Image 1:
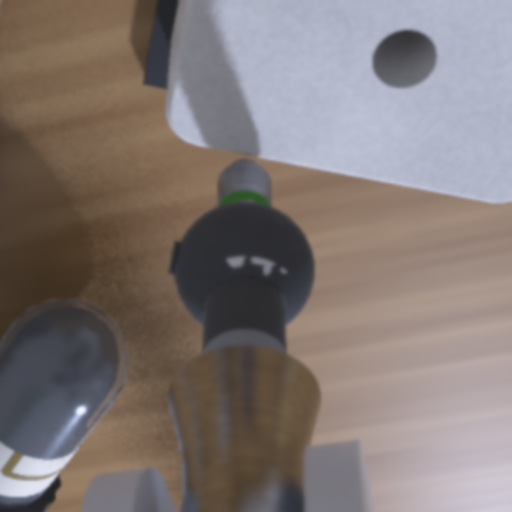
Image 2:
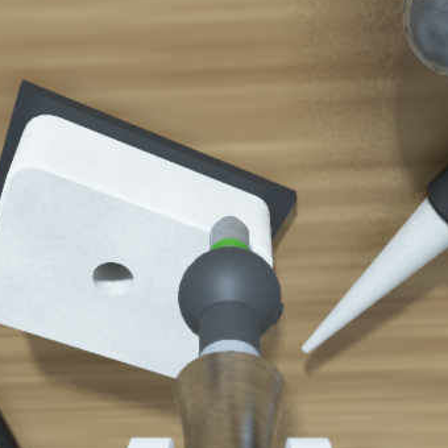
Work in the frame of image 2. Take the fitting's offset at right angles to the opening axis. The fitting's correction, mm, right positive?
-20.6 mm

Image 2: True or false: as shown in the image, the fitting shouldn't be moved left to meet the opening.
False

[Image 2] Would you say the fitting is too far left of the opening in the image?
No

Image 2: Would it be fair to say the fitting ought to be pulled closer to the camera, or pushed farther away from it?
pushed

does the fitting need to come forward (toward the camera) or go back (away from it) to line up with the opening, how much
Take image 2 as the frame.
back, 14.8 mm
